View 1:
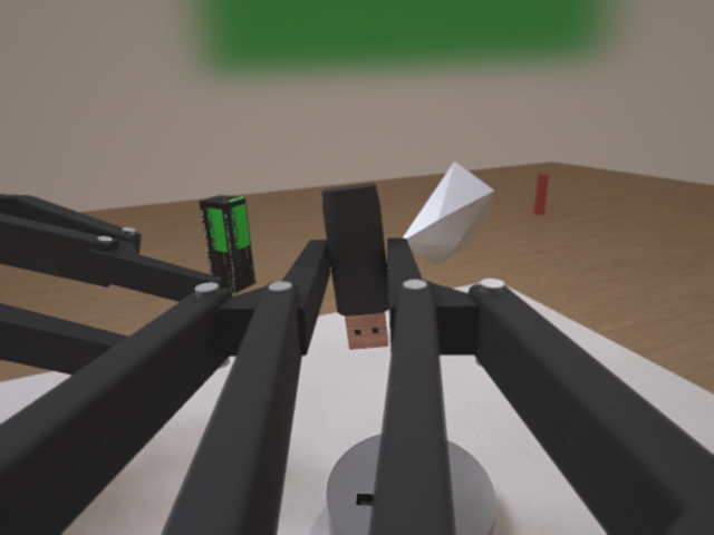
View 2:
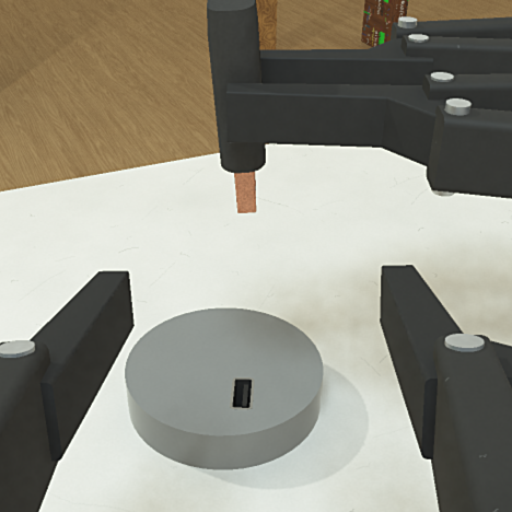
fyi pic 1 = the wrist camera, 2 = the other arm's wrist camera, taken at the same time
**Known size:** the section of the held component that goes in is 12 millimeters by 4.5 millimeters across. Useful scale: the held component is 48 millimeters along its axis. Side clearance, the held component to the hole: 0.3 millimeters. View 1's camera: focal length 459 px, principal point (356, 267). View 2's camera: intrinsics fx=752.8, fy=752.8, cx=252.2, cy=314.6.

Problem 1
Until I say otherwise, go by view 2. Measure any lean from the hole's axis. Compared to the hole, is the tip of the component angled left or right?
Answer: Right.
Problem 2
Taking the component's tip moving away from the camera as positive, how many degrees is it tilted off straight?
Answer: 5.2°
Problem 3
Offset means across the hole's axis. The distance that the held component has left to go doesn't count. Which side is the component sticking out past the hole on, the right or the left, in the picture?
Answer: right
